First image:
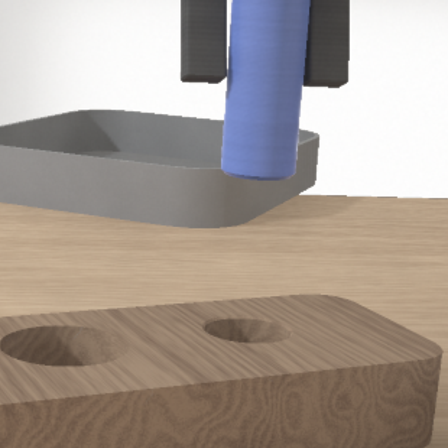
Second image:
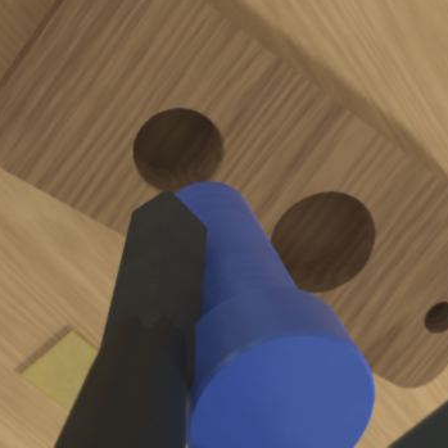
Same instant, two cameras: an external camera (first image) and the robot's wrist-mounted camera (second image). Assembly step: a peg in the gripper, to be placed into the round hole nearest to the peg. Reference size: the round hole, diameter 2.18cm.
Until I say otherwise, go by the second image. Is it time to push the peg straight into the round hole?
Yes. It's lined up and straight, so push it straight in.
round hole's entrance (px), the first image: (247, 329)
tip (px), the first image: (257, 174)
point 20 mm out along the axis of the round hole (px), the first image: (253, 251)
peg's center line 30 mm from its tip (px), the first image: (267, 47)
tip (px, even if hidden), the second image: (204, 223)
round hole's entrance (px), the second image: (178, 151)
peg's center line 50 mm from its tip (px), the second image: (275, 395)
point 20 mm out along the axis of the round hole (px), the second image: (191, 182)
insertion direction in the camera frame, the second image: [-0.27, -0.32, 0.91]
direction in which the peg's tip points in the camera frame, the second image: [-0.27, -0.32, 0.91]
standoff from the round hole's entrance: 38.9 mm
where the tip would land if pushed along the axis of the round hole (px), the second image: (175, 154)
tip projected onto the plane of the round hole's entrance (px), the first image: (246, 327)
